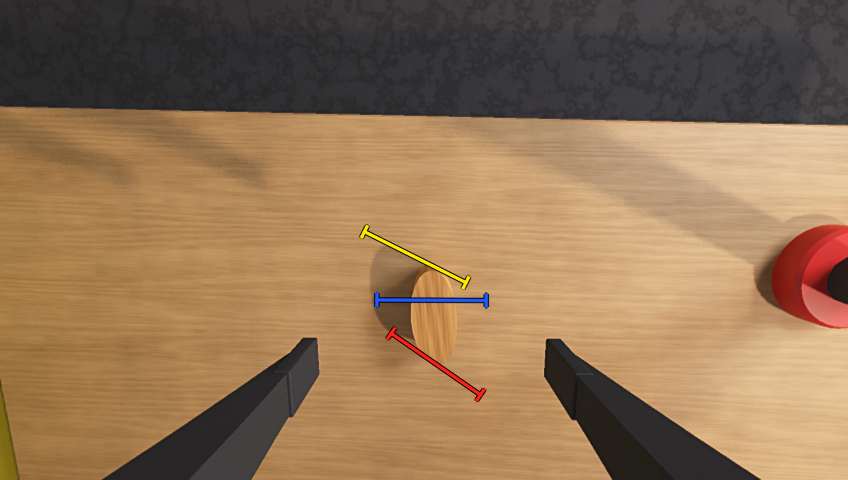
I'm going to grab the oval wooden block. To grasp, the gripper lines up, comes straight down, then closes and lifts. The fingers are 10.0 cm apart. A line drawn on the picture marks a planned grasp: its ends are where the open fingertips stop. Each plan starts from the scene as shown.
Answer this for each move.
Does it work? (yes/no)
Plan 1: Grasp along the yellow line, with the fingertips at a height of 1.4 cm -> no
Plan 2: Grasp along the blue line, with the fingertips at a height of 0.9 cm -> yes
